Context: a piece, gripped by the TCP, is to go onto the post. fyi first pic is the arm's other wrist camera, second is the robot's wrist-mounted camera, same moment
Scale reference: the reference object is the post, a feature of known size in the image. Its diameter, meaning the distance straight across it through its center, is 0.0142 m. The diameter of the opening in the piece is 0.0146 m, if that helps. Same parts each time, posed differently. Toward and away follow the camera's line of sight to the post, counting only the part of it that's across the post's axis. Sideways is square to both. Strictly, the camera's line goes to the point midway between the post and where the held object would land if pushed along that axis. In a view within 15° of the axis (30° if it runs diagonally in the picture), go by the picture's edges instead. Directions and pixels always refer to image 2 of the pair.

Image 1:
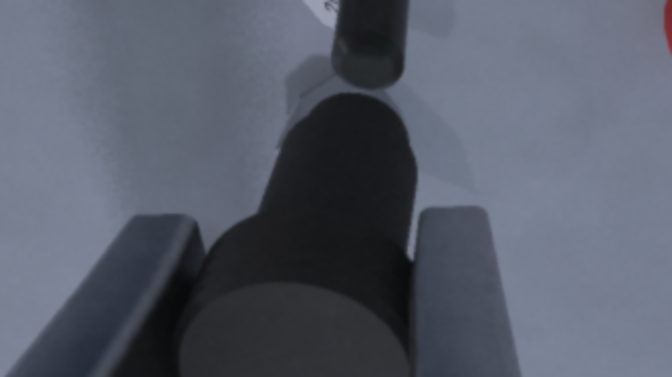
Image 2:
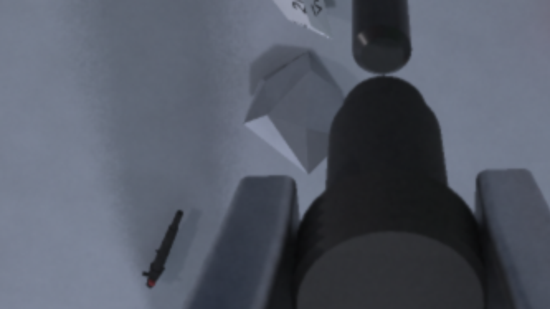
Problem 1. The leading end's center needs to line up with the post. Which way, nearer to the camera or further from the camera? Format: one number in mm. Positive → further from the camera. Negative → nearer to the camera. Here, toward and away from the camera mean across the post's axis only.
2
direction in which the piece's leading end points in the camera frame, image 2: [-0.04, -0.62, 0.78]
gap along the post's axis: 23 mm

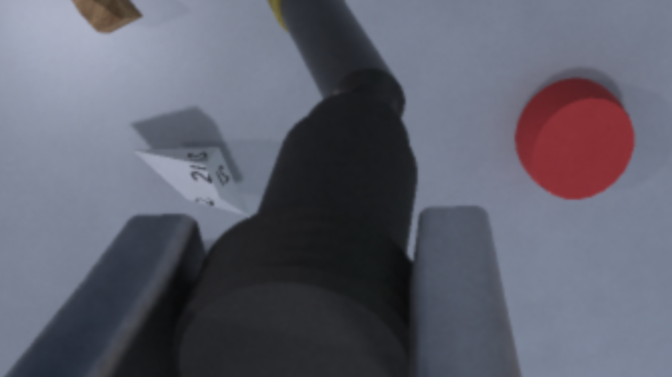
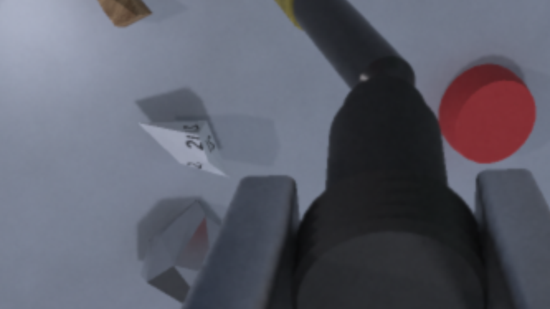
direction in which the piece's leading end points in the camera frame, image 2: [-0.04, -0.62, 0.78]
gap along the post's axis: 11 mm
